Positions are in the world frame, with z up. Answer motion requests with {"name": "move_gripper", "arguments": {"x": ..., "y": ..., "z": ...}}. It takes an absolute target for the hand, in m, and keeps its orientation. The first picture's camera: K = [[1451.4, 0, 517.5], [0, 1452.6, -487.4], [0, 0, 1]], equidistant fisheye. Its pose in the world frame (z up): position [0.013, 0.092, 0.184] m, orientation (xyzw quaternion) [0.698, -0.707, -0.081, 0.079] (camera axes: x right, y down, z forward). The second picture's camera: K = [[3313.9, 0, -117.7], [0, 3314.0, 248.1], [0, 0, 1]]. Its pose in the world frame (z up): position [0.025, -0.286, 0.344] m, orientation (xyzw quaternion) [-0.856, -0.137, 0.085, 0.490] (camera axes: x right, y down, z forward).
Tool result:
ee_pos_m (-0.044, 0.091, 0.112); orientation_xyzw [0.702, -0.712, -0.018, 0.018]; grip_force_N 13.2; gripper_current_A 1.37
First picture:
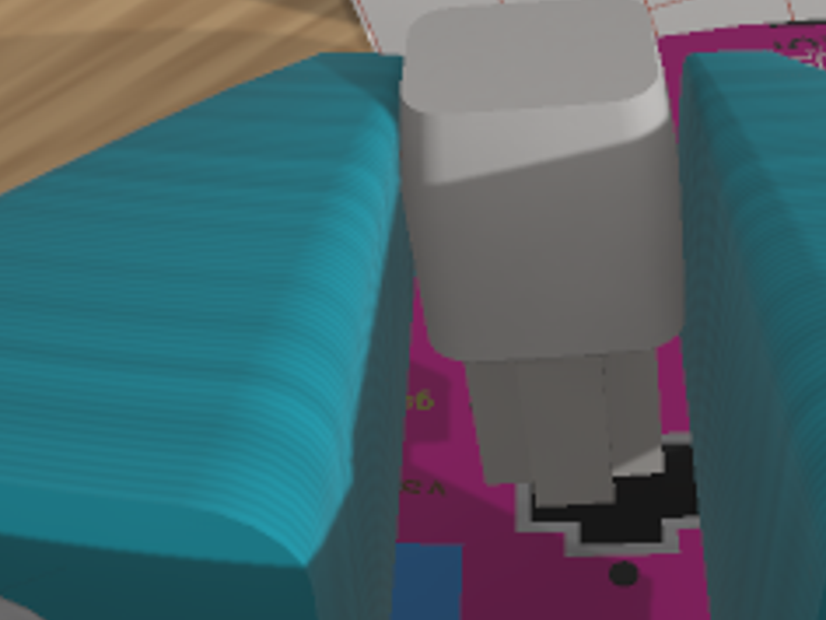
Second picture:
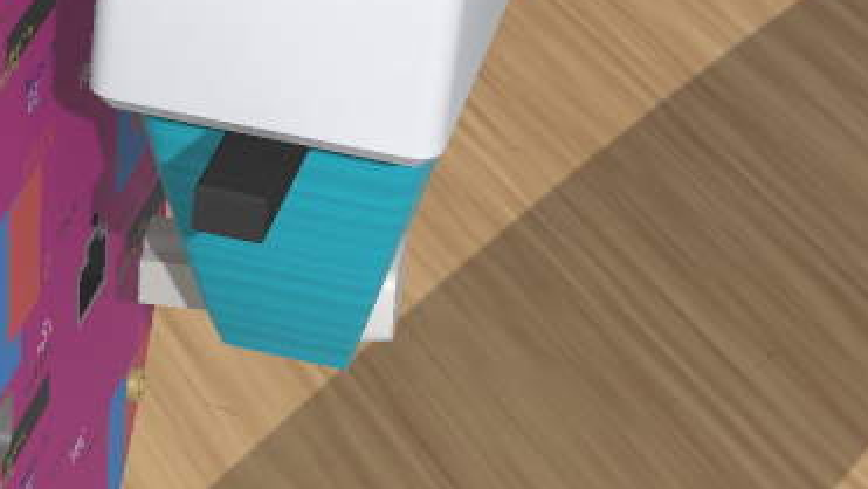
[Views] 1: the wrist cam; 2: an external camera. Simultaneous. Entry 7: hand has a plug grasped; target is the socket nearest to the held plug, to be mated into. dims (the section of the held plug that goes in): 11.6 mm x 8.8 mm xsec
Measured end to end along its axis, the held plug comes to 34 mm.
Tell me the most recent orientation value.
[0.702, -0.712, -0.018, 0.018]
